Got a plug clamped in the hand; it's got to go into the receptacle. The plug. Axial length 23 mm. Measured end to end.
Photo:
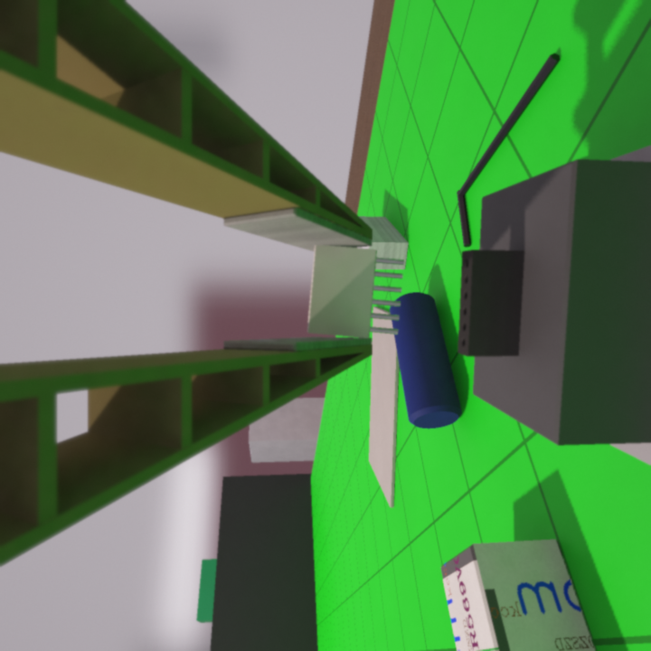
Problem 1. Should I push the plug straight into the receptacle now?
Not yet. Tilt the plug's back end 4° toward the bottom of the picture and 8° toward the viewer, pivoting on its leading end. Turn it 6° clockwise, as seen from its back end. Shift the plug 1 mm toward the bottom of the picture and 14 mm toward the viewer. Then push it straight in.
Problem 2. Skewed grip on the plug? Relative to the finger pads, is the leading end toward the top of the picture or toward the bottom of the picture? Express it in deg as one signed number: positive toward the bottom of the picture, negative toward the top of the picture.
5
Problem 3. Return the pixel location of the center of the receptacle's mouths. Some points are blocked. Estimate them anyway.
[464, 303]
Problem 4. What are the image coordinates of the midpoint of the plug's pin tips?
[400, 297]
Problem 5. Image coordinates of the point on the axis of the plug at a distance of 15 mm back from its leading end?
[341, 292]
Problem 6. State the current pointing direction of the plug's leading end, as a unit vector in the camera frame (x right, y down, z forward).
[1.00, 0.09, -0.04]
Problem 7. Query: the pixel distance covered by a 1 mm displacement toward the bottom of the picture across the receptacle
4.5
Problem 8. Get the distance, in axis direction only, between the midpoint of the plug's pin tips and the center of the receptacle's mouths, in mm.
11
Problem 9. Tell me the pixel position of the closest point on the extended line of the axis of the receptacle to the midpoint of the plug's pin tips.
[417, 302]
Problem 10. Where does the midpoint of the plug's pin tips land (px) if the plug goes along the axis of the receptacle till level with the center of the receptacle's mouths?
[442, 297]
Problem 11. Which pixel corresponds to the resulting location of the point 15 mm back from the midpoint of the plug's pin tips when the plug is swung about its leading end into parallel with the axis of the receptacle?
[341, 296]
